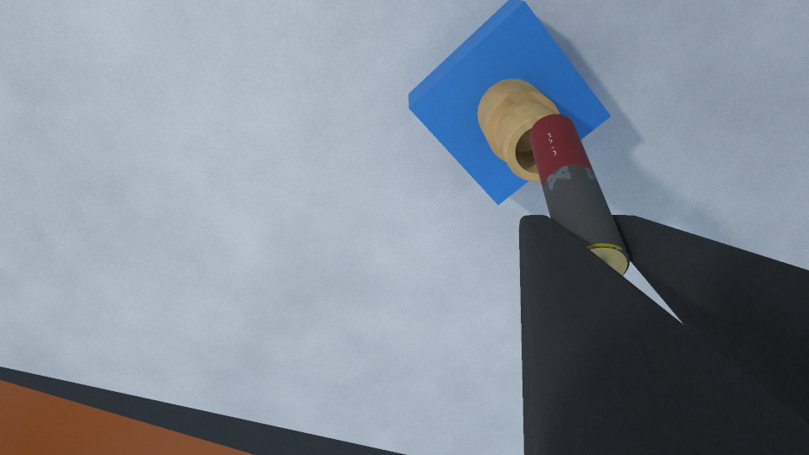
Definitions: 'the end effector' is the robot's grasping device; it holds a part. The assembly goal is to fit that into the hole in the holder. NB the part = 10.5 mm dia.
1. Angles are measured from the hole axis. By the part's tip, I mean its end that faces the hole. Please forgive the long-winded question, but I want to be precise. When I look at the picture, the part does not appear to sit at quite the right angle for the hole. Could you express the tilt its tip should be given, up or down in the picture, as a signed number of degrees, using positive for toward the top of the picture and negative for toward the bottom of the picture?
-15°

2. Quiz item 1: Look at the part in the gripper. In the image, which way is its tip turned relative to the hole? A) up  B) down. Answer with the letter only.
A

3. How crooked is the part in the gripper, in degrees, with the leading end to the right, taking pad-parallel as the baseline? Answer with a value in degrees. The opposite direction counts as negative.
3

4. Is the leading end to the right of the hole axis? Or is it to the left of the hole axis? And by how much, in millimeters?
1.3 mm left

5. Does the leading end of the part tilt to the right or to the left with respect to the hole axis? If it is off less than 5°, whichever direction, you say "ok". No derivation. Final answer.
ok

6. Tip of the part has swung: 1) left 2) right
2

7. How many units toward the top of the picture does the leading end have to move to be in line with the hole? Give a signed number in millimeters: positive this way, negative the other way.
-8.1

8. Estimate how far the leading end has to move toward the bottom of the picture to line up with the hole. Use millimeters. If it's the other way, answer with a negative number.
8.1

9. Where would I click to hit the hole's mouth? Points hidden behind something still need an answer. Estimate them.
(540, 150)

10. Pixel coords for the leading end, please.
(552, 133)

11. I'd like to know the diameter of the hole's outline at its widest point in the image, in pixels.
52

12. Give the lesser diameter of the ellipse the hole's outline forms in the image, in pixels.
45

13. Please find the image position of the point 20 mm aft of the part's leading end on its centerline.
(569, 184)

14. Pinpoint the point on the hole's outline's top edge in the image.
(543, 125)

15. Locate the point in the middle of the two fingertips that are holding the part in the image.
(576, 223)

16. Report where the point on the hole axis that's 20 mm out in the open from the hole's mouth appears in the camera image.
(561, 176)

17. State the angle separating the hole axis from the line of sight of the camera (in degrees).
23

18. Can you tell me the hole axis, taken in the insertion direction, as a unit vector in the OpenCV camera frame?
[0.00, -0.44, 0.90]

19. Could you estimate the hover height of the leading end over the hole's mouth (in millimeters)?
13.1

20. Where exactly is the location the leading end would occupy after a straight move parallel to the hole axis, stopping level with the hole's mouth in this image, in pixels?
(538, 119)
